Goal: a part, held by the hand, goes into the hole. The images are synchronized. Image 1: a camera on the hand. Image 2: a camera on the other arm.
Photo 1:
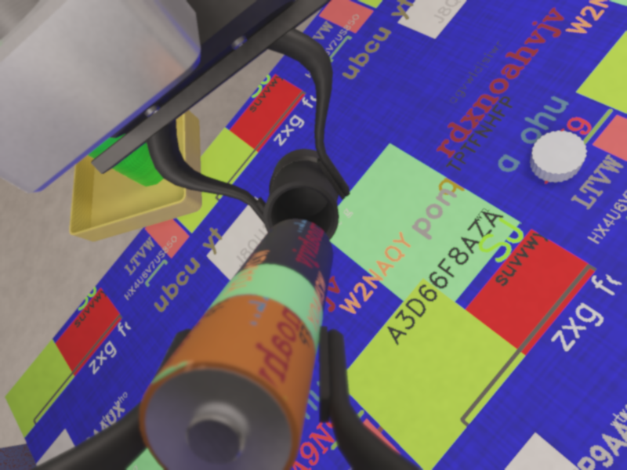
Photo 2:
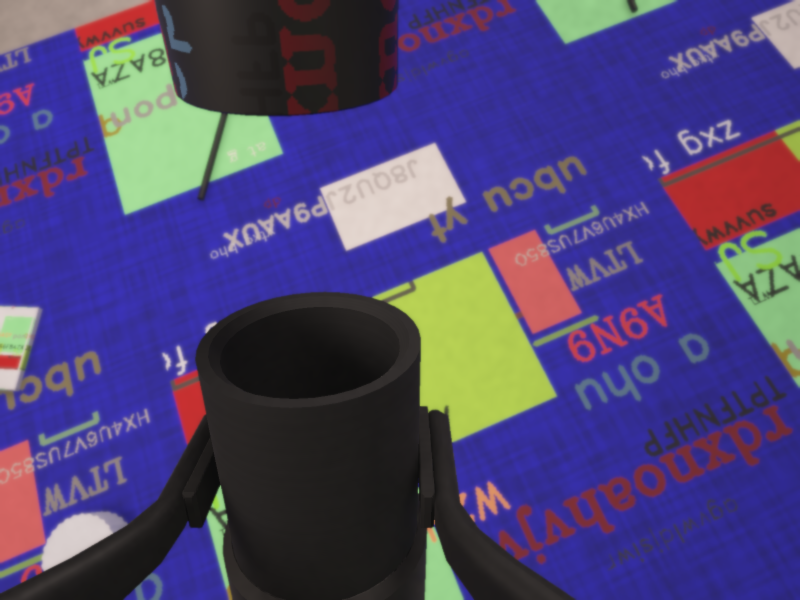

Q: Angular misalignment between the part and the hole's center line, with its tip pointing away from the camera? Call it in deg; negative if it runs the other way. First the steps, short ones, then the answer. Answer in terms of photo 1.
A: Tip at [297, 254]
50 mm back along its center line: [255, 348]
If it were straight, that would be at [284, 379]
The difference has a component of 26.2 px towards the camera
At about 4.52 px/mm, that's 26.2 / 4.52 = 5.8 mm
Its tail end leans asin(5.8 / 50) = 7° that way, so its tip points away from the camera
=> 7

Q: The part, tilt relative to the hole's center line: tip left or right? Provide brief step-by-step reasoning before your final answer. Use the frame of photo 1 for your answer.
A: Tip at [297, 254]
50 mm back along its center line: [255, 348]
If it were straight, that would be at [284, 379]
The difference has a component of 31.4 px left
At about 5.75 px/mm, that's 31.4 / 5.75 = 5.5 mm
Its tail end leans asin(5.5 / 50) = 6° that way, so its tip points right
=> right

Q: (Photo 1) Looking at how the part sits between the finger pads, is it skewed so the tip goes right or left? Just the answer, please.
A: right
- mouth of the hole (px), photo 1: [301, 218]
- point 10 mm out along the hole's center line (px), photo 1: [300, 229]
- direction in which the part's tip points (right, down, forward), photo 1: [0.11, -0.28, 0.95]
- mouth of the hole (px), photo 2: [311, 338]
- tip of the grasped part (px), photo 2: [290, 87]
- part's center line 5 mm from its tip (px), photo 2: [284, 30]
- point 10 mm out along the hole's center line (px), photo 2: [304, 262]
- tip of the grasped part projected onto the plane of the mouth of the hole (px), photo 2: [311, 339]
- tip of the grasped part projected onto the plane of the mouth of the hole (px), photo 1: [300, 218]
